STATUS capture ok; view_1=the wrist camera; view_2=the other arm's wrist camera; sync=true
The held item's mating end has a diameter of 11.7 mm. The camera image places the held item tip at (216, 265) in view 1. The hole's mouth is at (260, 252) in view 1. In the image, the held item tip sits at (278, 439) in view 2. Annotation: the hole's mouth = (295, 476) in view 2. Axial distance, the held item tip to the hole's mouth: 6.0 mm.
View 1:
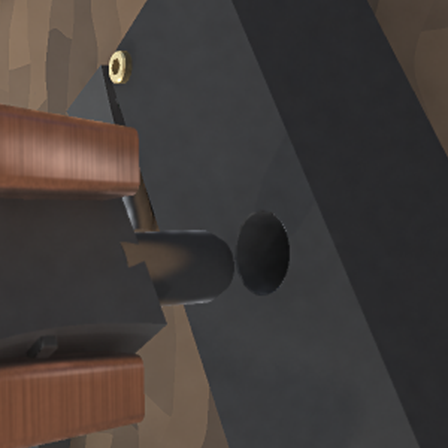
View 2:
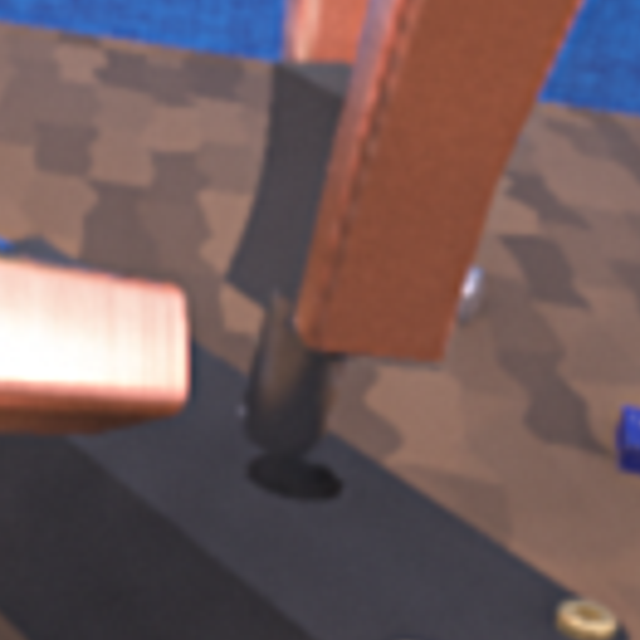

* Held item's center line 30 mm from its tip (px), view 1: (53, 276)
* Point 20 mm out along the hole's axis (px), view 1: (156, 253)
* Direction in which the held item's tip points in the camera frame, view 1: [0.87, -0.05, 0.50]
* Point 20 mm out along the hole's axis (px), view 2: (325, 337)
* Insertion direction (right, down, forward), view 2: [-0.14, 0.85, 0.50]
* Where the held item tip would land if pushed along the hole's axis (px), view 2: (269, 480)
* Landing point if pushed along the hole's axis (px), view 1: (246, 264)
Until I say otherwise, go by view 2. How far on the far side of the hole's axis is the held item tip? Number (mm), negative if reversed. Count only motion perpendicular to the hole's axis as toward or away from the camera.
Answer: -3
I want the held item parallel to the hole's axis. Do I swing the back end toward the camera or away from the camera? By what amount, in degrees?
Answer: Away, 2°
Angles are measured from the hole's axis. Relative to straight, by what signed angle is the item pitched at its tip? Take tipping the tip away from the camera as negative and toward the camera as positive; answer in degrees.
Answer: -2°
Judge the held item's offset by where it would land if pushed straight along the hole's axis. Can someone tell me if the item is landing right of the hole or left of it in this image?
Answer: It's landing left of it.
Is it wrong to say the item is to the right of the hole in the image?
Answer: Yes
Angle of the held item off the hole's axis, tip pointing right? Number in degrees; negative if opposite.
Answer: -3
